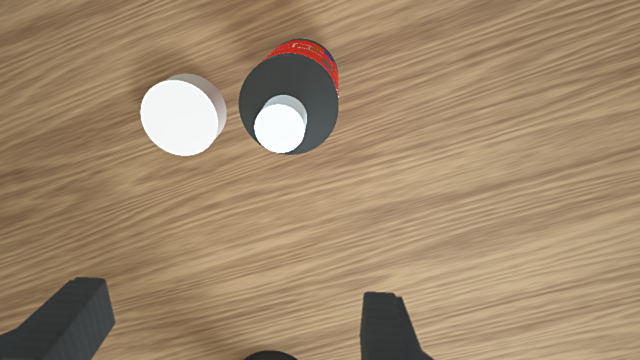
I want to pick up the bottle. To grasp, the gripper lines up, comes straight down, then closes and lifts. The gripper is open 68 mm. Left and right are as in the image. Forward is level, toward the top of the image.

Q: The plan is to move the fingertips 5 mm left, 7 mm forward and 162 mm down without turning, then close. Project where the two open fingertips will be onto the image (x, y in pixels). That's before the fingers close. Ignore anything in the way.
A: (230, 114) and (339, 118)

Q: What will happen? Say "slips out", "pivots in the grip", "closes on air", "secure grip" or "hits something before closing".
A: secure grip

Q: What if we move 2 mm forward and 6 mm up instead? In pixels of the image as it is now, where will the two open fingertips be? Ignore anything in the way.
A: (99, 310) and (362, 324)

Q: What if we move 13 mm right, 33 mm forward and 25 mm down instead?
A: (174, 156) and (406, 166)

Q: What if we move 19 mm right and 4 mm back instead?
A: (181, 314) and (429, 327)

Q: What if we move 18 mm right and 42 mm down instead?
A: (219, 223) and (406, 232)

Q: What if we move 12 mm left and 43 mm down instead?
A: (137, 220) and (321, 229)
